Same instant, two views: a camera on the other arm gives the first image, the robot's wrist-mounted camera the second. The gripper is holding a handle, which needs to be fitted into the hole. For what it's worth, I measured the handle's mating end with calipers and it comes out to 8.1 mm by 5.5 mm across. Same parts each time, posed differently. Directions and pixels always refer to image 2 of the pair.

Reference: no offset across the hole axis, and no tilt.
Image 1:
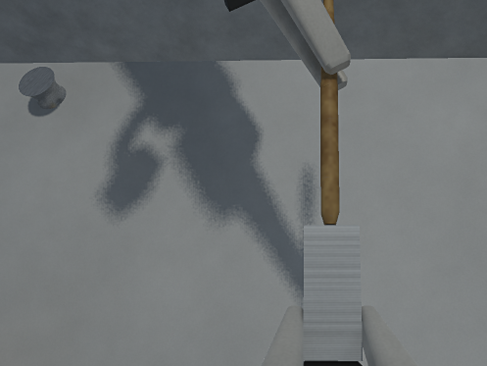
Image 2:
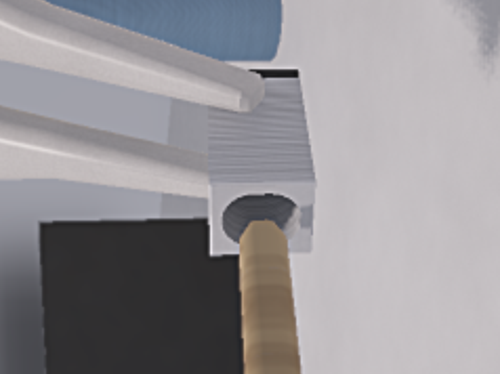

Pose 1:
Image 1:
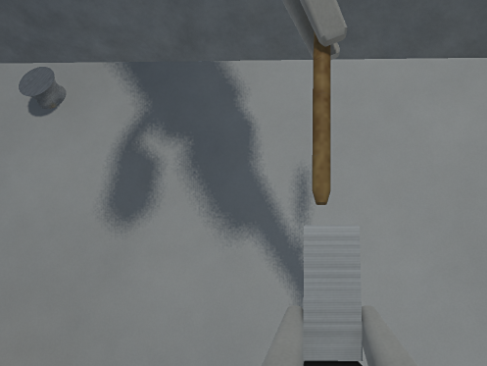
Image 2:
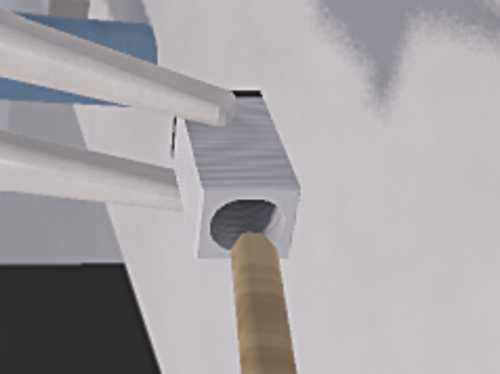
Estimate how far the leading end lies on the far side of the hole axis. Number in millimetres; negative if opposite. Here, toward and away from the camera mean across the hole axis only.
-2.8

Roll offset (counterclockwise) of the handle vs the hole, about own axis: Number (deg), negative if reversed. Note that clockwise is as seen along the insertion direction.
-2

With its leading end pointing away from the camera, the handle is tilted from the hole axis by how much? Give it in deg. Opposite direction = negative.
2

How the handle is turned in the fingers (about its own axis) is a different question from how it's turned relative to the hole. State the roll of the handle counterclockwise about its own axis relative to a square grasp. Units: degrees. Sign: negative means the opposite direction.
-9

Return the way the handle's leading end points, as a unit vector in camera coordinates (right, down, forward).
[-0.03, -0.61, 0.79]

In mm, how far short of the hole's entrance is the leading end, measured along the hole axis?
8.6 mm

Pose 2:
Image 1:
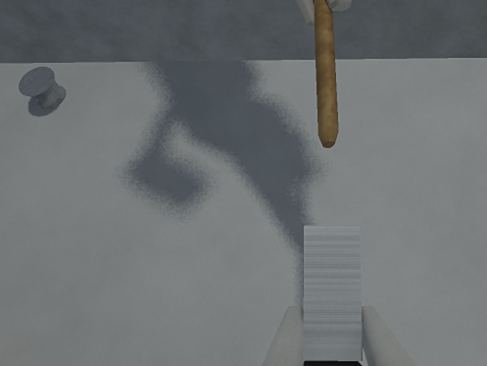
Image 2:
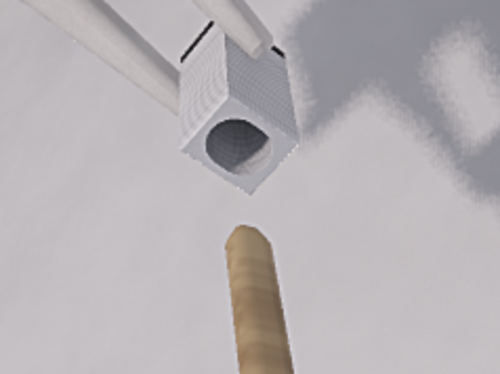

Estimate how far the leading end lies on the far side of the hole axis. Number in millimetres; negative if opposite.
-0.2

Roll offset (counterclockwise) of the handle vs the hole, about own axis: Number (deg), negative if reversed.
18

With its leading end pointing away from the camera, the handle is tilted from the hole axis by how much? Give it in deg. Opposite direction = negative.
0

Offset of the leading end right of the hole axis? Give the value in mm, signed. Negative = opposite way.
0.1

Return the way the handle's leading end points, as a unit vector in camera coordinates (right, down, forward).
[-0.05, -0.64, 0.77]

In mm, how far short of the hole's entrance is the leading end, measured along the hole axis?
28.1 mm

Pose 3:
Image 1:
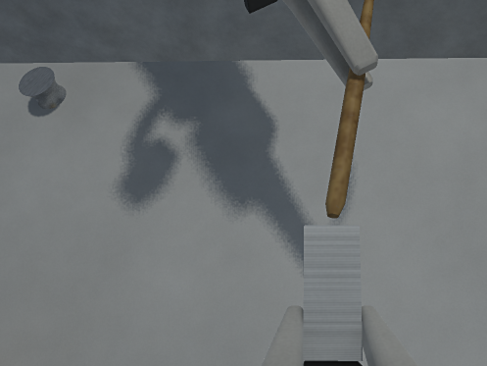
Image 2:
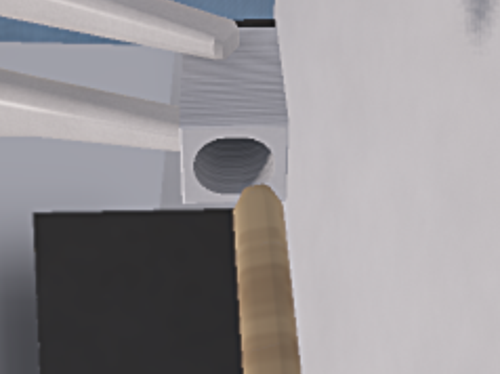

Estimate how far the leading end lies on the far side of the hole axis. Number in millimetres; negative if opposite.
1.3

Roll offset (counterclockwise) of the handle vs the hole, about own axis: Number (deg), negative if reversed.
12

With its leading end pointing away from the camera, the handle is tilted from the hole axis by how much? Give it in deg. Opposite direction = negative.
-10

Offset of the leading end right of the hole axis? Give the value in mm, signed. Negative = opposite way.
3.5

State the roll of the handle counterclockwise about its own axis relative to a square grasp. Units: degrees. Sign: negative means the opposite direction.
12

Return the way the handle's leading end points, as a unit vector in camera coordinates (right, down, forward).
[-0.03, -0.77, 0.63]

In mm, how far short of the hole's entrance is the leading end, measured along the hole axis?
6.0 mm

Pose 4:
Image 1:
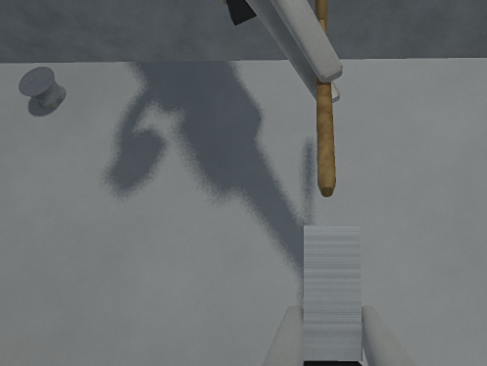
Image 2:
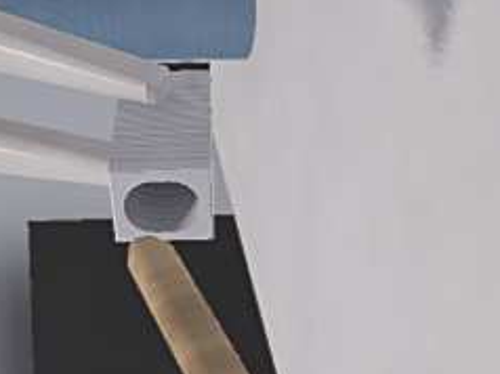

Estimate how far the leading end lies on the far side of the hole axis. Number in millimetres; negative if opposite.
-0.6

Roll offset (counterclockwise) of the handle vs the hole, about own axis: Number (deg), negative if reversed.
-2

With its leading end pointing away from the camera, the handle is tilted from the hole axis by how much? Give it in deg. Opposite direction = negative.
3

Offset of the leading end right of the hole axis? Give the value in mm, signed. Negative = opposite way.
-2.7

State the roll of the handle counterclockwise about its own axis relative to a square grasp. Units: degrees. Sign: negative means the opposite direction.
-1

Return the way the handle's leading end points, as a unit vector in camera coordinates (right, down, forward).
[-0.36, -0.60, 0.71]

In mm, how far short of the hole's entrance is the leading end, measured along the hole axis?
11.7 mm

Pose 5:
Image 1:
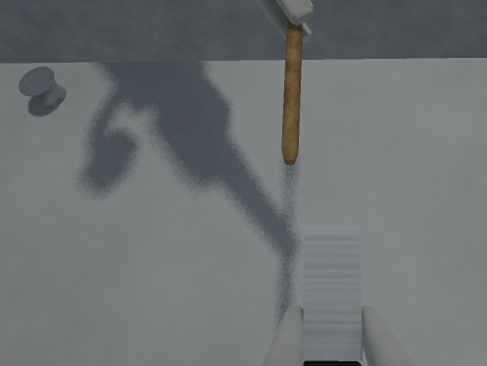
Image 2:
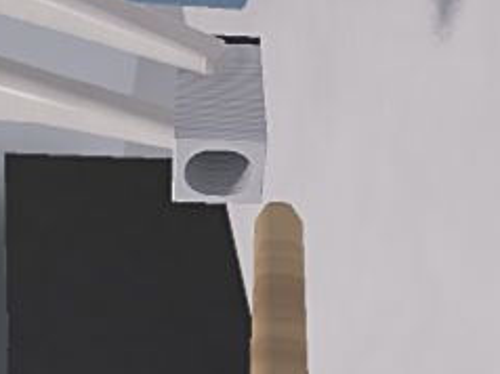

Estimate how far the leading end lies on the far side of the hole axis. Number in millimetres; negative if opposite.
-11.8

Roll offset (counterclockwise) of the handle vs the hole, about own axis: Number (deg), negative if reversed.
-1

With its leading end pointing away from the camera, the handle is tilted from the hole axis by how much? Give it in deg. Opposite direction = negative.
-1

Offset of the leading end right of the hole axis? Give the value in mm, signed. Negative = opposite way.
10.4

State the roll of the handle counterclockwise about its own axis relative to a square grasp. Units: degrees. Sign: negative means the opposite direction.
-5

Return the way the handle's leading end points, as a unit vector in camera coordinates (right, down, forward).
[0.05, -0.72, 0.69]

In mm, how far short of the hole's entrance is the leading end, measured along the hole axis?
25.8 mm
